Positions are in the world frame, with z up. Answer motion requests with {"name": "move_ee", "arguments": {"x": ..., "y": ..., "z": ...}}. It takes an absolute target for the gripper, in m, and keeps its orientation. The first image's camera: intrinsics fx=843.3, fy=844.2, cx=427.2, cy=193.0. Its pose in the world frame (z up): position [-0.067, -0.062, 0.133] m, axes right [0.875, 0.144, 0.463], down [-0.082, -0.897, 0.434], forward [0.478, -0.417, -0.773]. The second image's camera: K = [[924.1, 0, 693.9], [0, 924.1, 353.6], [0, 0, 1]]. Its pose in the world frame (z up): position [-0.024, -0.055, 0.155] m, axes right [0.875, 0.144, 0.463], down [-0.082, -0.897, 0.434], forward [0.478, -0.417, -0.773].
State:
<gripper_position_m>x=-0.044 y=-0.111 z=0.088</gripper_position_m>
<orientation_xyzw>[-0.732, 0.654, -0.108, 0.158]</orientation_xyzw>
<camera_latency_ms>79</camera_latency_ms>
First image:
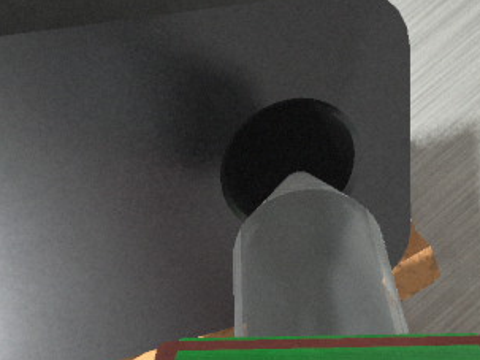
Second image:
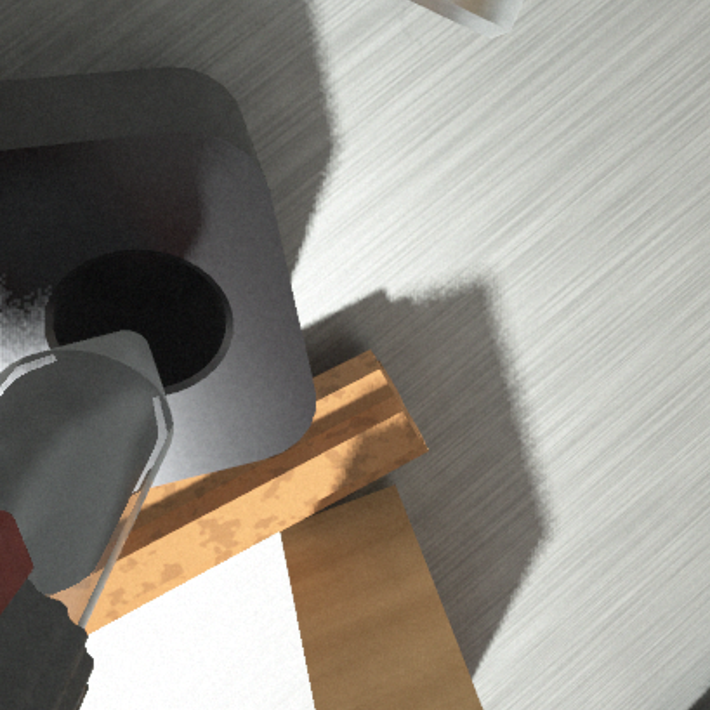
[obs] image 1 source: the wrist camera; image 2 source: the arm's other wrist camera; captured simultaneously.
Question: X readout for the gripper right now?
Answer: -0.044 m
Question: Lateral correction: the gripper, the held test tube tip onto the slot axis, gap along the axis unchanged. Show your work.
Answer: Now at x=-0.044 y=-0.111 z=0.088
Move by x=0.001 y=0.000 z=0.000
x: -0.044 + 0.001 = -0.043
y: -0.111 + 0.000 = -0.111
z: 0.088 + 0.000 = 0.088
Answer: {"name": "move_ee", "arguments": {"x": -0.043, "y": -0.111, "z": 0.088}}
